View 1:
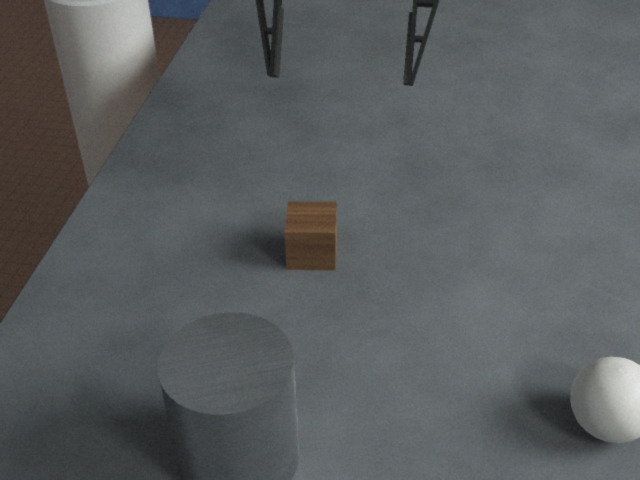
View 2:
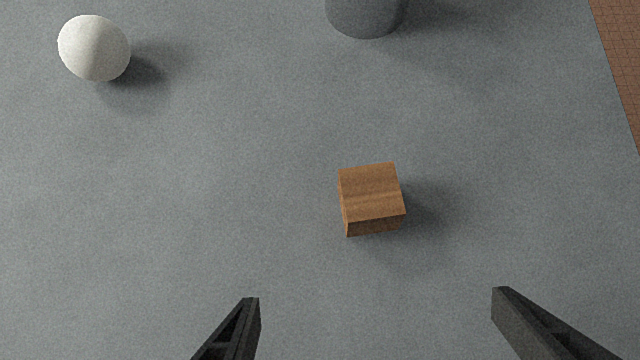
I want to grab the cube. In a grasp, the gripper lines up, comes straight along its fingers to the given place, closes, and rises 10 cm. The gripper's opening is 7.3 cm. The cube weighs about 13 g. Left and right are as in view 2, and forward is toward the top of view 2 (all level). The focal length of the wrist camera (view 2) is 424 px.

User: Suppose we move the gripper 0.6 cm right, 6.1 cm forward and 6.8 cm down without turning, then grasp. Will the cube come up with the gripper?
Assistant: Yes.
